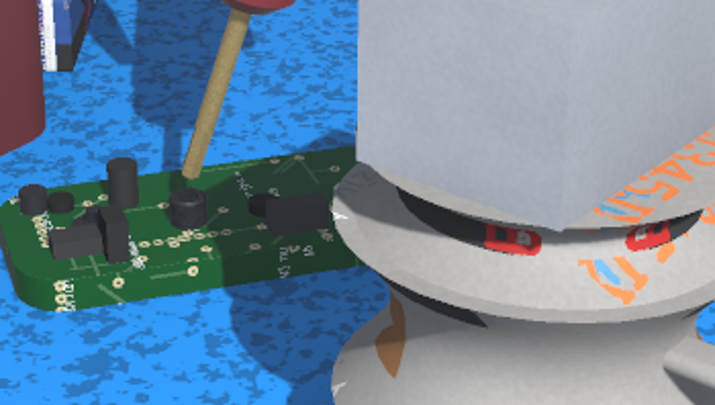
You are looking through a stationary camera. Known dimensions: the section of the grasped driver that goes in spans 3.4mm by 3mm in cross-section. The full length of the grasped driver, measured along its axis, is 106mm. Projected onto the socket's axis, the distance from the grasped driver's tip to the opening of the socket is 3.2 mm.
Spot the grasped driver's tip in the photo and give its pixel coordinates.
[189, 174]

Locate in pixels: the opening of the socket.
[187, 195]

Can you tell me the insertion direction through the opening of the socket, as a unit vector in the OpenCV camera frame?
[0.03, 0.92, 0.38]

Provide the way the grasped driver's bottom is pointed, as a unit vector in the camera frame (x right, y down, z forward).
[-0.26, 0.85, 0.46]

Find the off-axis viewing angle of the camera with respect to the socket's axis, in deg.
63

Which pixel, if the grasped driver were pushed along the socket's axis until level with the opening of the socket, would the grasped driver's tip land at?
[189, 190]

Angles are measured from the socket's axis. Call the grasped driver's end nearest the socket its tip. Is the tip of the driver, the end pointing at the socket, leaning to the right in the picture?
No

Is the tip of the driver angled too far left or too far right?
Too far left

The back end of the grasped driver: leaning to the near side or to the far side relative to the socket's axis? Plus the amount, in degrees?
6 deg to the near side

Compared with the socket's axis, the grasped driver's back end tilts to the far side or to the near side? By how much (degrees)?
6 deg to the near side

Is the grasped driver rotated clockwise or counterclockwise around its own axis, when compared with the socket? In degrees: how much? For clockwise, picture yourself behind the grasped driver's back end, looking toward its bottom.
Hard to tell from this view: somewhere between 17 deg clockwise and 31 deg counterclockwise. I'd look again from closer, or from another side.
